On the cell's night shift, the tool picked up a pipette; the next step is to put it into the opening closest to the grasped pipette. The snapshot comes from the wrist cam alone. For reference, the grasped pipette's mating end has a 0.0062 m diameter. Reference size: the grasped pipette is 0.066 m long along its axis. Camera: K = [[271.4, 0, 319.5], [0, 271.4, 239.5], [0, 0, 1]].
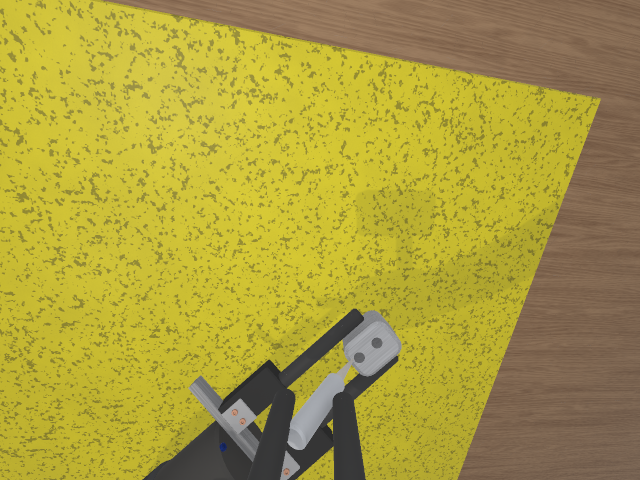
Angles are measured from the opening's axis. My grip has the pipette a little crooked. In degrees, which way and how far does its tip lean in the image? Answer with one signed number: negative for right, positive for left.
-27.3°
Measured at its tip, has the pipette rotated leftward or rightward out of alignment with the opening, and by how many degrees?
Rightward, 27.3°
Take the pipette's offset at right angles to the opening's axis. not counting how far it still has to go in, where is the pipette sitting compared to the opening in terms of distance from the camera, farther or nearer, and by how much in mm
nearer, 1.3 mm
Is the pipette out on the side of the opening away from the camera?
No
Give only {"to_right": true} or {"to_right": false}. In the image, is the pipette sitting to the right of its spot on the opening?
{"to_right": false}
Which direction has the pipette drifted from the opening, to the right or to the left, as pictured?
It has drifted to the left.
